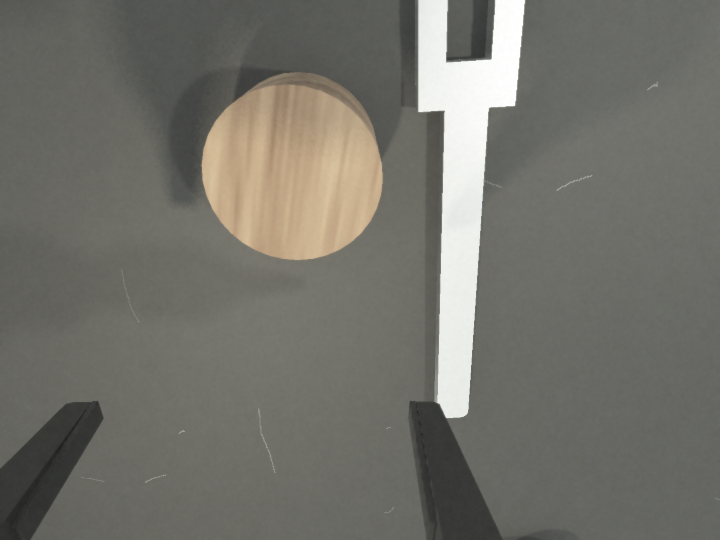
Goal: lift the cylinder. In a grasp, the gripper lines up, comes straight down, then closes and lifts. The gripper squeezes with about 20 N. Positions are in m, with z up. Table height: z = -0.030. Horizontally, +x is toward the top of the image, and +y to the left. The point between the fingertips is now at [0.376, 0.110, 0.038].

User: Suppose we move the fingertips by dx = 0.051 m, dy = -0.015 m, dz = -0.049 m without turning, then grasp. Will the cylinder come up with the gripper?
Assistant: Yes.
